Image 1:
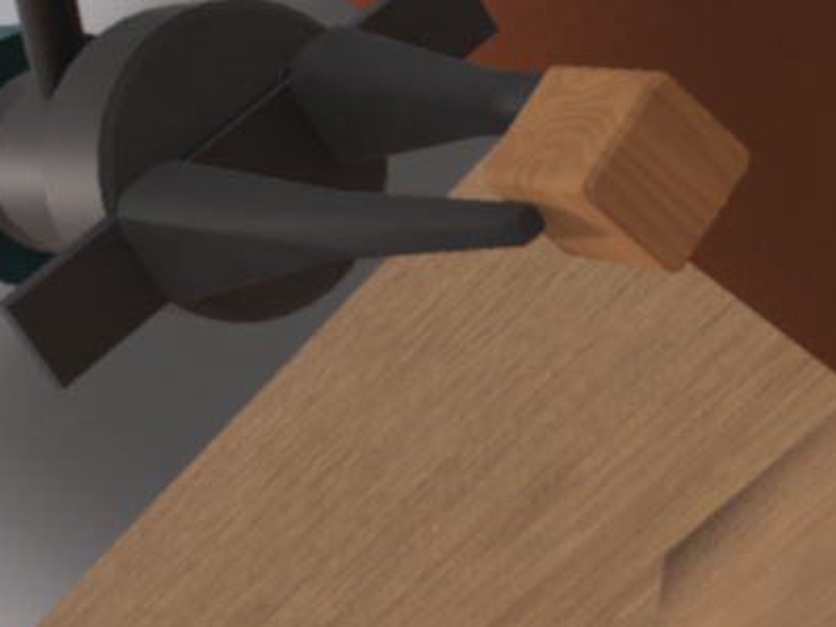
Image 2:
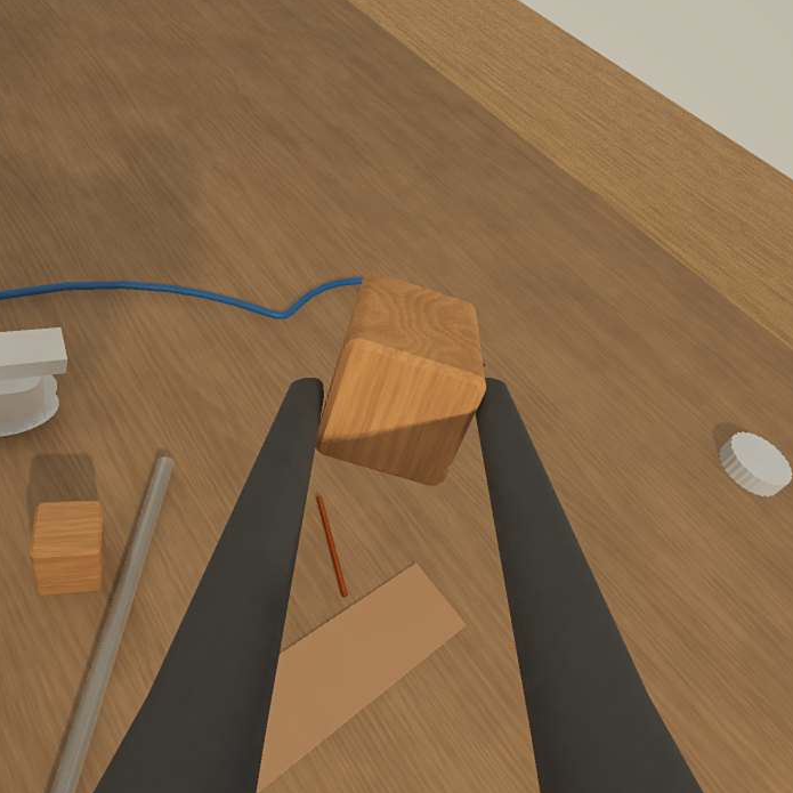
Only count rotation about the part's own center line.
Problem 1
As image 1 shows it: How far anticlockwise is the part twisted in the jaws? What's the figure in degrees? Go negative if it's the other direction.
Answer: 18
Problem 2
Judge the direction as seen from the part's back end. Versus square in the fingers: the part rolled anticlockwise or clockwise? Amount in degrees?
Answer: 18° clockwise
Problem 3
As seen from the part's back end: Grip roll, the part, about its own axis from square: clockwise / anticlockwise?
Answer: clockwise
